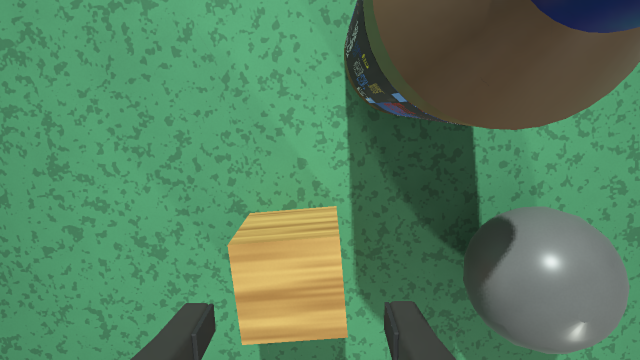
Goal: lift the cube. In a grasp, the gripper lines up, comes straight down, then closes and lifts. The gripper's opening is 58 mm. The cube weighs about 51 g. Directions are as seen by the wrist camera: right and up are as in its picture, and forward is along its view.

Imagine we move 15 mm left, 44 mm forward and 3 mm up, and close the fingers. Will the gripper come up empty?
Yes.

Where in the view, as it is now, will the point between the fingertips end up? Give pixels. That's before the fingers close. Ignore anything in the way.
[271, 275]

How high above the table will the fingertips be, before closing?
22 mm
